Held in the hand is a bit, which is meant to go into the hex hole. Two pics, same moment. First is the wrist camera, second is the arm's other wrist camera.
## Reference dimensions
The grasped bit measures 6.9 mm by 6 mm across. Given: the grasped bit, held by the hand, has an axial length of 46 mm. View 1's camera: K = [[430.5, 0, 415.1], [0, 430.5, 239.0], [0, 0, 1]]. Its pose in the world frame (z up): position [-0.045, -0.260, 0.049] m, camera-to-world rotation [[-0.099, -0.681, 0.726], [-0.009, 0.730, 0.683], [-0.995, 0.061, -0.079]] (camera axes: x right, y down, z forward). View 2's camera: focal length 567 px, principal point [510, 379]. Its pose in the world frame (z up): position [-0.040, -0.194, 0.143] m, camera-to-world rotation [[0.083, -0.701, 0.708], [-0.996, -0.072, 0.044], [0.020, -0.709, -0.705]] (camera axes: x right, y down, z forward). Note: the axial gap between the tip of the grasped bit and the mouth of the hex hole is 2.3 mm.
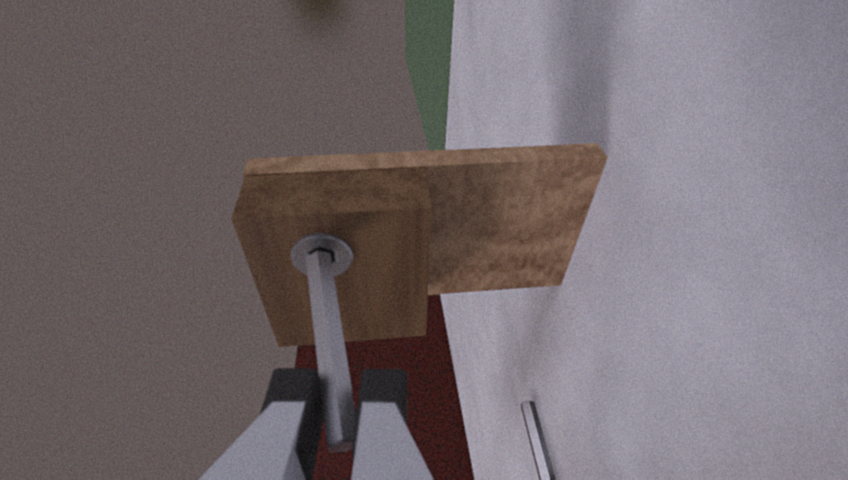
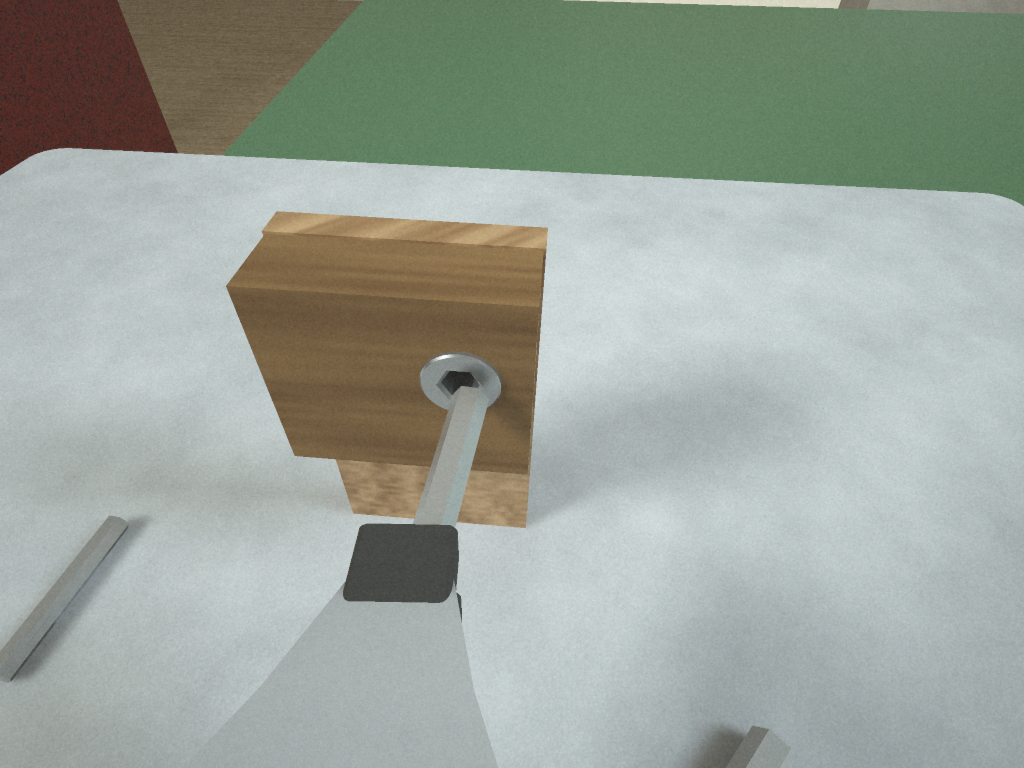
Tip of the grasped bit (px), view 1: [318, 258]
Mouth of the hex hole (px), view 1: [322, 258]
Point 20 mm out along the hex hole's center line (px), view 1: [316, 321]
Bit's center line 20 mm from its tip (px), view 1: [328, 326]
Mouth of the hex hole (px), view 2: [459, 386]
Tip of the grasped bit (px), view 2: [471, 394]
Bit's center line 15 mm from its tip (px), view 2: [451, 464]
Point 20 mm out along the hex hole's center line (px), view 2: [442, 471]
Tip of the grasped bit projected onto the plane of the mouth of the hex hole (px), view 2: [473, 386]
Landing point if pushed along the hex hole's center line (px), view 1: [319, 251]
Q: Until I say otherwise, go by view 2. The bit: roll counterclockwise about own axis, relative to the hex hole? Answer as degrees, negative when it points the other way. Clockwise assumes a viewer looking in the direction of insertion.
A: 0
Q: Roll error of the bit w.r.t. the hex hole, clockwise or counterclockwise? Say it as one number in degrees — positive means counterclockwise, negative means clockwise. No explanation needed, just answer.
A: 0
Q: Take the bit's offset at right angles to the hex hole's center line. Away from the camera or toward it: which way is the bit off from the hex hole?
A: toward
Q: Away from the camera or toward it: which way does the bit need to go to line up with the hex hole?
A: away
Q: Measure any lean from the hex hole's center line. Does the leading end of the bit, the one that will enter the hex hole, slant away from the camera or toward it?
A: toward
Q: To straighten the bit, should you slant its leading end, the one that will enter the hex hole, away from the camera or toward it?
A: away
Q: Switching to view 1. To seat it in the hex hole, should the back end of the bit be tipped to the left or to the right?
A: left
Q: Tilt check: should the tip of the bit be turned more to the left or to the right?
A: right
